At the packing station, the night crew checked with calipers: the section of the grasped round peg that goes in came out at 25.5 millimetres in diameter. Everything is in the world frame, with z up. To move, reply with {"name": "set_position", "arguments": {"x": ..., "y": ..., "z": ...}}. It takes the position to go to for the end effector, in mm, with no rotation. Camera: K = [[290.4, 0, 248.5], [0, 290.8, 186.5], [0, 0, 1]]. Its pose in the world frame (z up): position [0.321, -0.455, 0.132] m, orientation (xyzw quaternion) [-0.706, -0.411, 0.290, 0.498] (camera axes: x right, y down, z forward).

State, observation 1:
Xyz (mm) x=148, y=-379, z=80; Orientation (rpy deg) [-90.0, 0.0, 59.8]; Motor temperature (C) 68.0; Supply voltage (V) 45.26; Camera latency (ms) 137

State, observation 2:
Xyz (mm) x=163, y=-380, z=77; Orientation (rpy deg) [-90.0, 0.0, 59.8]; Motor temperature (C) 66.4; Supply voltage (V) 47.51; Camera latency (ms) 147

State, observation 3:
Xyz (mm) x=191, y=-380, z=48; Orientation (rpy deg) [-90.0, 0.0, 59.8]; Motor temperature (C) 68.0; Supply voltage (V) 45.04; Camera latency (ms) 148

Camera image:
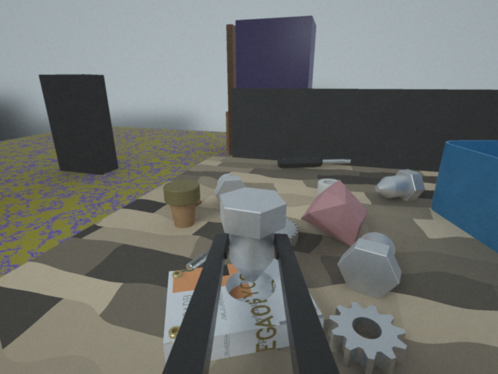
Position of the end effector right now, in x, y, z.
x=191, y=-380, z=48
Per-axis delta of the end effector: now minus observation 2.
x=28, y=0, z=-29
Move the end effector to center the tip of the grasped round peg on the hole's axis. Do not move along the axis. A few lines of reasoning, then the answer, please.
Now at x=191, y=-380, z=48
Move by x=-1, y=1, z=0
x: 191 - 1 = 190
y: -380 + 1 = -379
z: 48 + 0 = 48
So: {"name": "set_position", "arguments": {"x": 190, "y": -379, "z": 48}}
